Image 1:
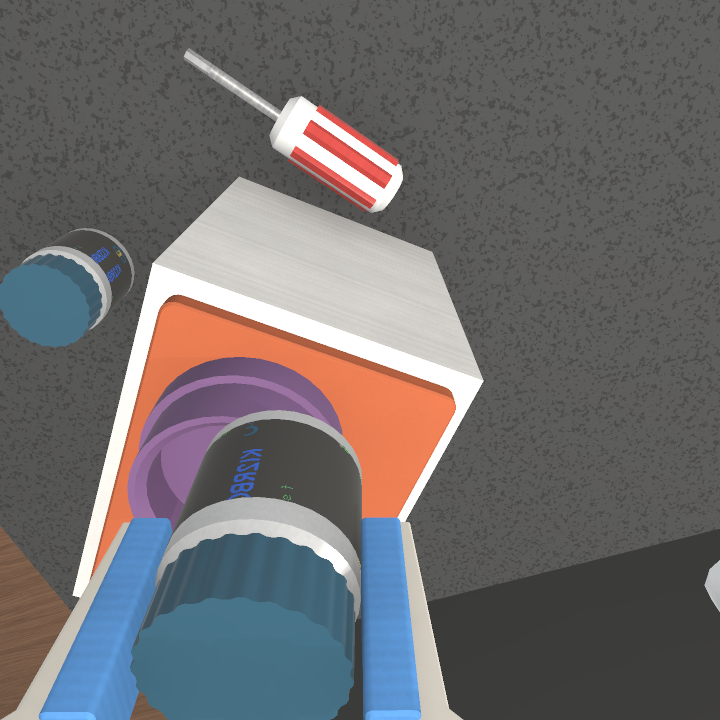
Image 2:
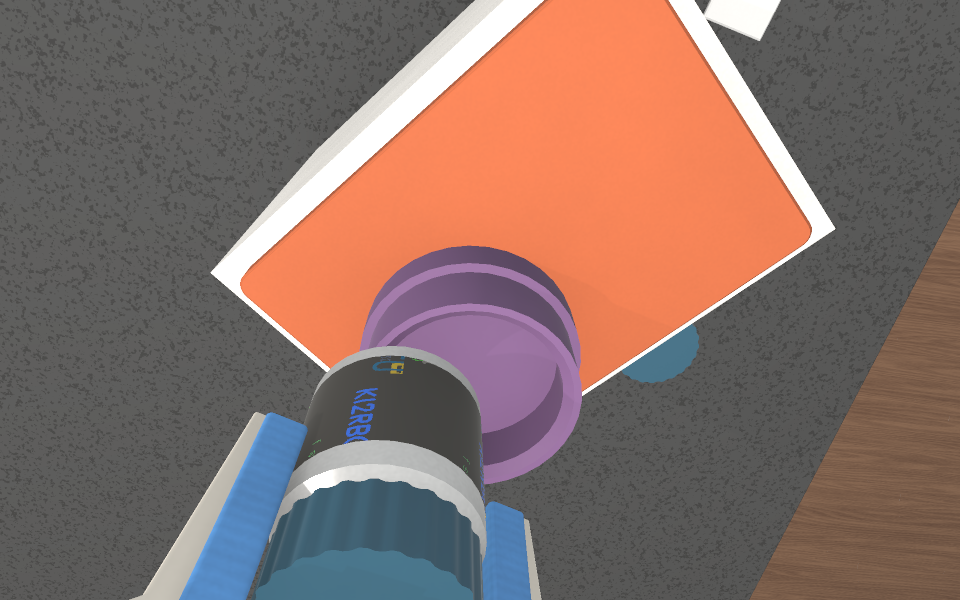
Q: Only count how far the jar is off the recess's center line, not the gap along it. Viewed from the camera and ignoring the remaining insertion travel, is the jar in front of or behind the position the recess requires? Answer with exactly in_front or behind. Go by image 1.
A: in_front
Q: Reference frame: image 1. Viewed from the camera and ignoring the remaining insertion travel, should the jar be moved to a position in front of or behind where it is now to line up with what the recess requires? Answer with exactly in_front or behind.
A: behind
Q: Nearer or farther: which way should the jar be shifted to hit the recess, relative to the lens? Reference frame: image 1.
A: Farther
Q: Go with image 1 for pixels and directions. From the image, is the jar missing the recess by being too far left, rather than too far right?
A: No
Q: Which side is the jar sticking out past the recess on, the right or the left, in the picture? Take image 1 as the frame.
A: right
